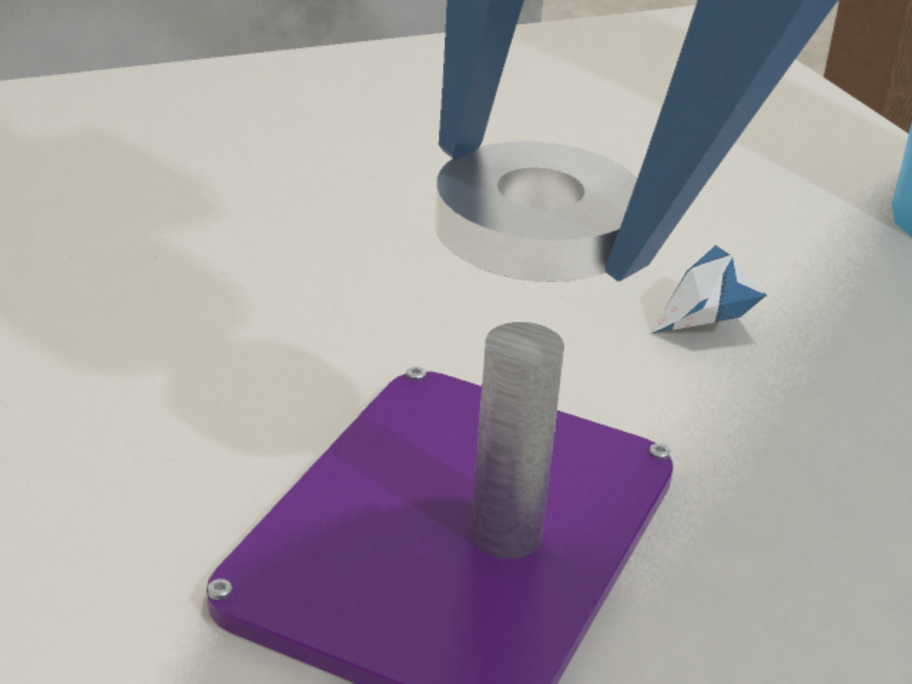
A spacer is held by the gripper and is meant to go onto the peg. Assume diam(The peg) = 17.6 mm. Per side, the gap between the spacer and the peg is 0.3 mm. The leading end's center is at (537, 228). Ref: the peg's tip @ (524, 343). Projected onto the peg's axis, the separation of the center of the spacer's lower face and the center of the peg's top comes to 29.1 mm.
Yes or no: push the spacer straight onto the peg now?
Yes. It's lined up and straight, so slide it straight on.
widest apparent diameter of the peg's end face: 79 px
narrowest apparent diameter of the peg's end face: 43 px
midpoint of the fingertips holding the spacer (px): (539, 208)
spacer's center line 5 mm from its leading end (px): (539, 208)
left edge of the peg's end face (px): (485, 339)
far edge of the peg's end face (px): (527, 322)
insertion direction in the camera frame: [-0.06, 0.83, 0.55]
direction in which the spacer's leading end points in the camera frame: [-0.06, 0.83, 0.55]
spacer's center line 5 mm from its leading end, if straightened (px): (539, 208)
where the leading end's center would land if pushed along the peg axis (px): (525, 343)
